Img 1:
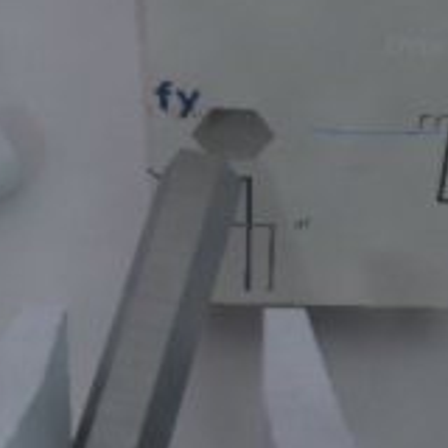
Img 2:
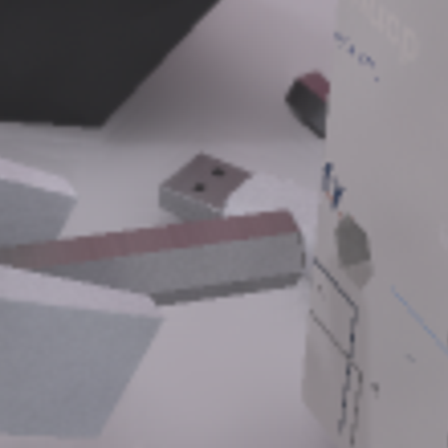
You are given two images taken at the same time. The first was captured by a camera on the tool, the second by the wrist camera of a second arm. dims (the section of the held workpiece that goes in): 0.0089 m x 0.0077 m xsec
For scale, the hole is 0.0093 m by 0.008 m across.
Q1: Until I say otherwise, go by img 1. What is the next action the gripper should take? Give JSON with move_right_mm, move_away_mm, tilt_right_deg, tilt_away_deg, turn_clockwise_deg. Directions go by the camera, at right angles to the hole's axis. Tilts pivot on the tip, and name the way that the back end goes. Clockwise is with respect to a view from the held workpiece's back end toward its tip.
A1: {"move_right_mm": 2.9, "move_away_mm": 0.3, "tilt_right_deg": 11, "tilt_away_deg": -1, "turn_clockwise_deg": 0}
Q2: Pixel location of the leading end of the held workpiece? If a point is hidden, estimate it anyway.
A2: [204, 173]
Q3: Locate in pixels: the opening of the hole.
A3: [232, 135]
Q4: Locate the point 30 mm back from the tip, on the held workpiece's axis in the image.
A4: [133, 403]
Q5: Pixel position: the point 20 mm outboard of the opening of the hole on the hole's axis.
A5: [227, 279]
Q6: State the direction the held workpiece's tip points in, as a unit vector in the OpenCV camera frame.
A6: [0.22, -0.82, 0.52]
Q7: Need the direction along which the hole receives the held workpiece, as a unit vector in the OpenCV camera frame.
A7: [0.03, -0.84, 0.54]
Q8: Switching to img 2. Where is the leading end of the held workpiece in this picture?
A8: [295, 247]
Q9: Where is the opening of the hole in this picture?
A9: [353, 252]
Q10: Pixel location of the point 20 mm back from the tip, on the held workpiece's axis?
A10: [124, 271]
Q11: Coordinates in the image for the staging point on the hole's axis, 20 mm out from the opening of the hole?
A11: [196, 295]
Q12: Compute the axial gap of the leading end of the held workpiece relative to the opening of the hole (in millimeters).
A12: 6 mm
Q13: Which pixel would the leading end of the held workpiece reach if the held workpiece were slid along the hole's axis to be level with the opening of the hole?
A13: [341, 235]
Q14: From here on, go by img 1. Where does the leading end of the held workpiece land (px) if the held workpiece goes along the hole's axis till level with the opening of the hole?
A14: [206, 131]
